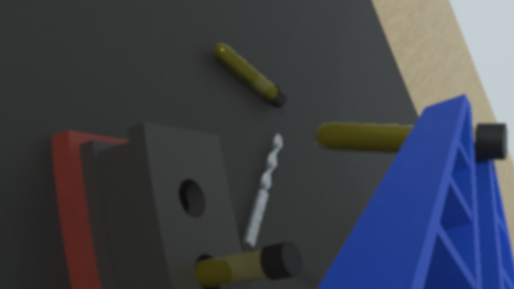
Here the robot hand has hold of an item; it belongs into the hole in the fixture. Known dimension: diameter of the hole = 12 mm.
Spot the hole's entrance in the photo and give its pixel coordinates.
[192, 198]
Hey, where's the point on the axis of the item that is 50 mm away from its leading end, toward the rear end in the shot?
[489, 141]
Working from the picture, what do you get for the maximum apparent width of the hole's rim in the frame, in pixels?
40 px
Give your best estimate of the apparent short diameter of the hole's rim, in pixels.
25 px
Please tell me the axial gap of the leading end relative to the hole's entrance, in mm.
40.6 mm
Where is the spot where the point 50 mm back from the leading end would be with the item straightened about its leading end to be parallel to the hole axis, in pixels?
[479, 81]
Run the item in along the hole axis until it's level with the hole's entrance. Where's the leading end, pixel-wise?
[209, 167]
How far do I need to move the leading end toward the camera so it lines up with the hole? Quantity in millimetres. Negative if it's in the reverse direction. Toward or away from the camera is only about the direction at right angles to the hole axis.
12.9
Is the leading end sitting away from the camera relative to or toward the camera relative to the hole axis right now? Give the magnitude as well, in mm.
away, 12.9 mm
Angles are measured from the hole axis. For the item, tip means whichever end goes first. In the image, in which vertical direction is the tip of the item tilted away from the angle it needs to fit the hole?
Up
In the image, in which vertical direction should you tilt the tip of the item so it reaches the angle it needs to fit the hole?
Down
